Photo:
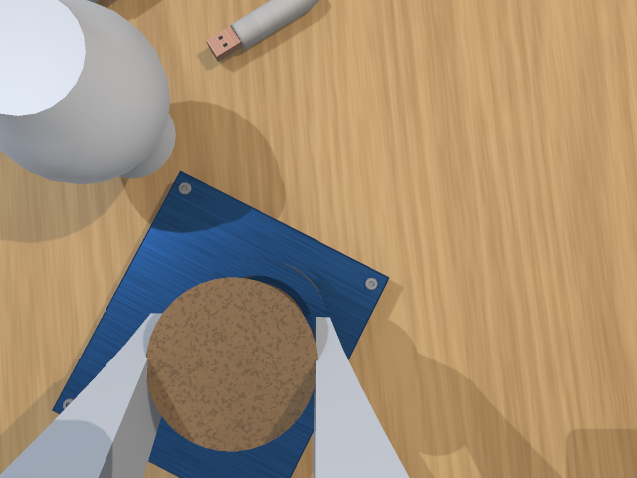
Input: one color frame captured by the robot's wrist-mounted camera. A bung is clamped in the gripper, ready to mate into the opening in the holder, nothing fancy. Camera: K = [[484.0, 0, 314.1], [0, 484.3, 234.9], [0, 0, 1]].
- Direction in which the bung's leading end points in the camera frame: [-0.01, 0.07, 1.00]
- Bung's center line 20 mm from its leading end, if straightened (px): x=242, y=350
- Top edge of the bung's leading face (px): x=253, y=282
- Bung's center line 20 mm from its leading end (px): x=242, y=350

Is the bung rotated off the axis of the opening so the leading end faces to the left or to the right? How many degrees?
0°
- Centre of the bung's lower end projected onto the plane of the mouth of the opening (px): x=255, y=334
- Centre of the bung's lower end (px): x=253, y=337
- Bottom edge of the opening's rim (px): x=255, y=392
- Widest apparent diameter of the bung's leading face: 112 px
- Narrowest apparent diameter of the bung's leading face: 109 px
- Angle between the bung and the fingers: 37°
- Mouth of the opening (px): x=255, y=333
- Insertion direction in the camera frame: [-0.01, 0.07, 1.00]
